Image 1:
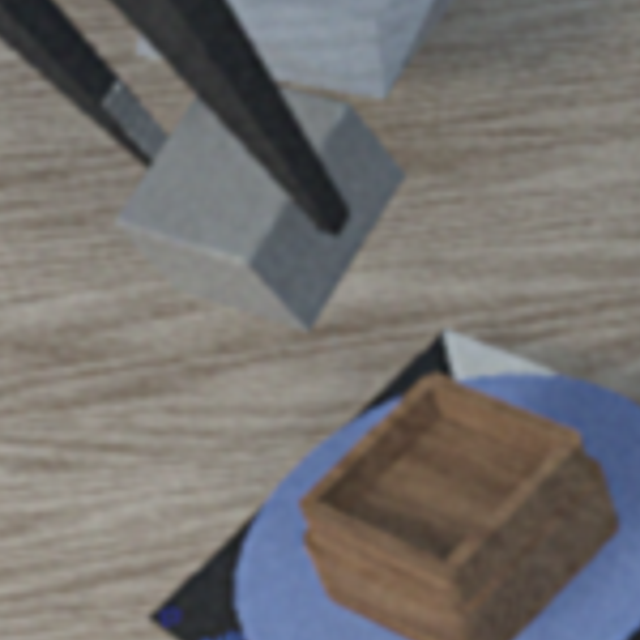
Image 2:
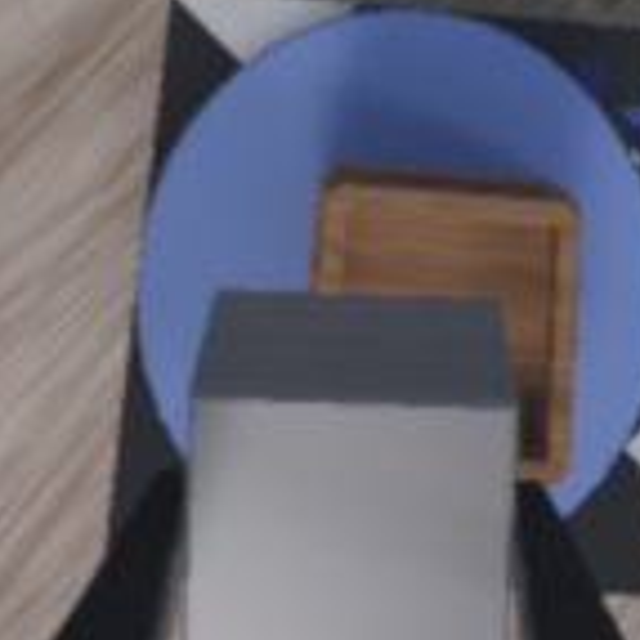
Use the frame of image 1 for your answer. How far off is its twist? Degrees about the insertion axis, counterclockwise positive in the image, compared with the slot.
+3
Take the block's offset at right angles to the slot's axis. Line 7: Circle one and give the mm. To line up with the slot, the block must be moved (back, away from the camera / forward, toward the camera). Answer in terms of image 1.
Forward, toward the camera, 12.0 mm
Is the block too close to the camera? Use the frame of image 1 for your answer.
No.
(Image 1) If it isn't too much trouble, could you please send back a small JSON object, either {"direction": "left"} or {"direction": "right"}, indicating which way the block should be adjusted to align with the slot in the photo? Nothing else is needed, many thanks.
{"direction": "right"}
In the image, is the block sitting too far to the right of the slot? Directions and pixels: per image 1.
No
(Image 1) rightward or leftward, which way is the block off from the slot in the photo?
leftward
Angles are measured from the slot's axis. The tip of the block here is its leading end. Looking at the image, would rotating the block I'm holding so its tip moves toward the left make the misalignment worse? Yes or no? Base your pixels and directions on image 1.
No
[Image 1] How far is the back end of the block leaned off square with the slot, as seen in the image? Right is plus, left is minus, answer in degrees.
-14°
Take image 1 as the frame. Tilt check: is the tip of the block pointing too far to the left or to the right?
right
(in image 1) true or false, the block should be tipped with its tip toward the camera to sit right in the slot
true
